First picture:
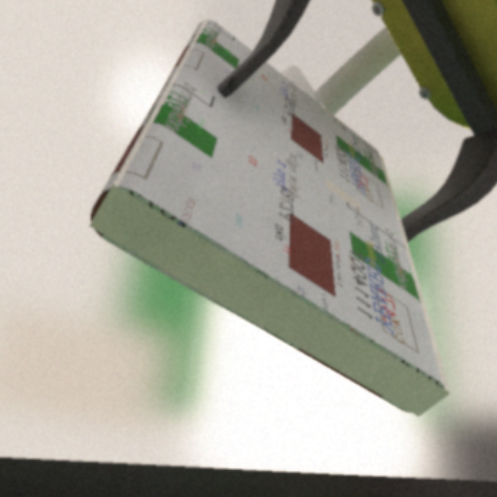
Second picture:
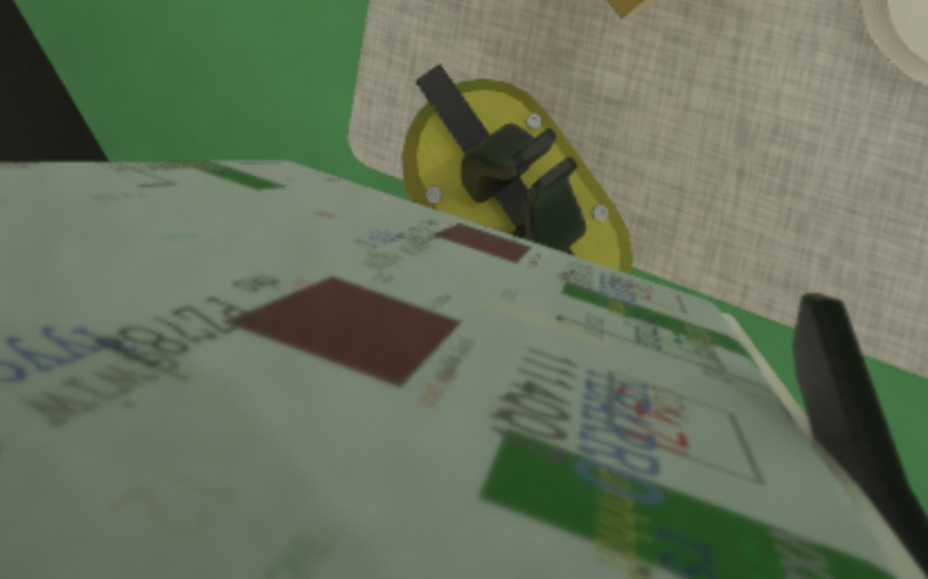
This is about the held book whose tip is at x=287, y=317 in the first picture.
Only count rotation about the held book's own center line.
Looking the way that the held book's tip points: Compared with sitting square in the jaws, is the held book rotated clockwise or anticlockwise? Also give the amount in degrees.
Clockwise, 17°

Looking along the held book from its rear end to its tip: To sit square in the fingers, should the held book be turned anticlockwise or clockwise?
Anticlockwise

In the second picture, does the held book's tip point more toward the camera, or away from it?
Away
